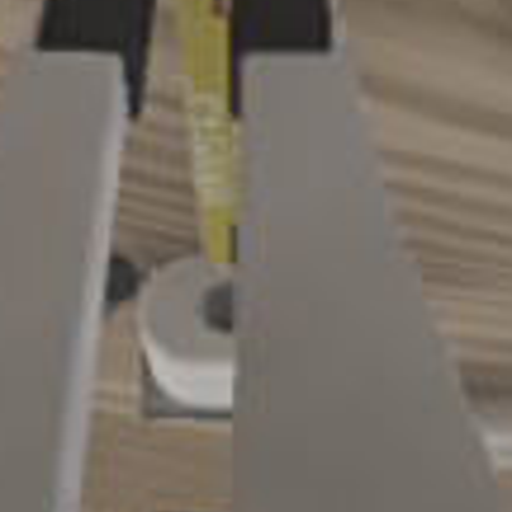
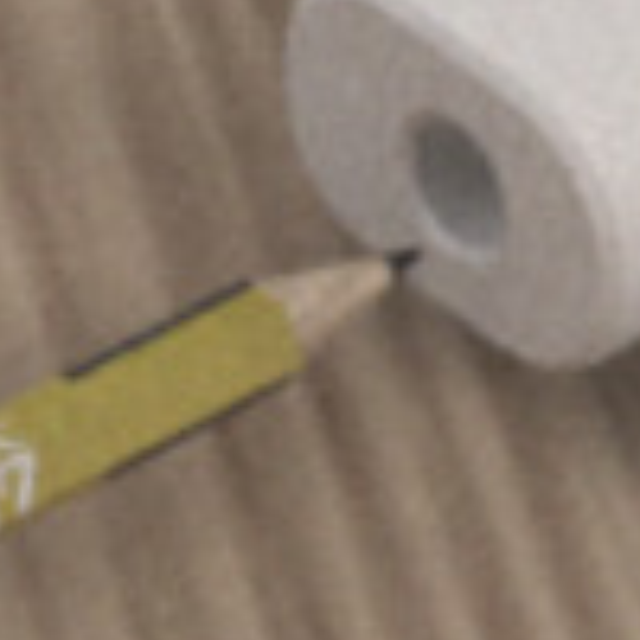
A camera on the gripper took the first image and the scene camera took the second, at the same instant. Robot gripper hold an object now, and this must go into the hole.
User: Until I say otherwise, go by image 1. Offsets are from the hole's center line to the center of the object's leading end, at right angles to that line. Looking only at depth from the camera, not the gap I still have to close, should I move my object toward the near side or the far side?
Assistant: Toward the near side.
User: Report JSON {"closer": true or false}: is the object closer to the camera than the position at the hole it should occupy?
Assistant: {"closer": false}
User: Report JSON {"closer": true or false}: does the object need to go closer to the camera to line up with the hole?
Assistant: {"closer": true}
